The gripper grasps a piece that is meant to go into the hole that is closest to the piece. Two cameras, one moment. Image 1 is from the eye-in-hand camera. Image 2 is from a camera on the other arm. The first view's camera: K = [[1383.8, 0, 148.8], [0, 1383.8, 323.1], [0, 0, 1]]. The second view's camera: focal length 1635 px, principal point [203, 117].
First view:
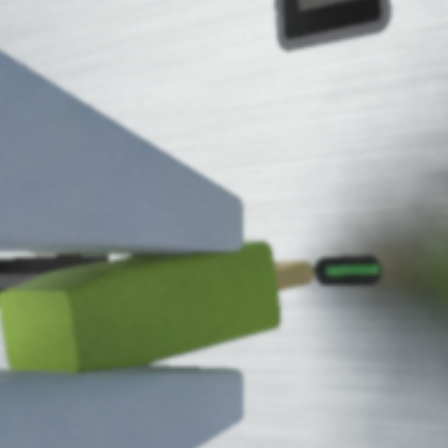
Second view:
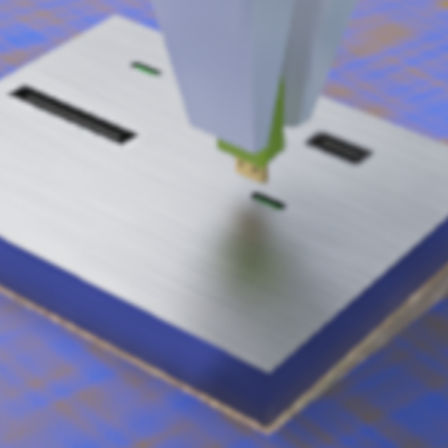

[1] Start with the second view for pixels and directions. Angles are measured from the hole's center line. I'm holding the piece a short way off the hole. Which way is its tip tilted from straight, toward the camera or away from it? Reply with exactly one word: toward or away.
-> away
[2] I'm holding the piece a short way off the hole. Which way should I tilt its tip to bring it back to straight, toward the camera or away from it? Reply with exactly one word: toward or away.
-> toward
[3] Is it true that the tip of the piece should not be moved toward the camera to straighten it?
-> No
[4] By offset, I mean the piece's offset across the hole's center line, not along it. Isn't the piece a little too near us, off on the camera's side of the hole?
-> No
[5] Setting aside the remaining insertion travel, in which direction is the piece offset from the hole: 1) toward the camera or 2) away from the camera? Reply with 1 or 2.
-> 2
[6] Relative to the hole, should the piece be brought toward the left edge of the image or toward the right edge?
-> It should be brought toward the right edge.
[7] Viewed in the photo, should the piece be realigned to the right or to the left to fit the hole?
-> Right
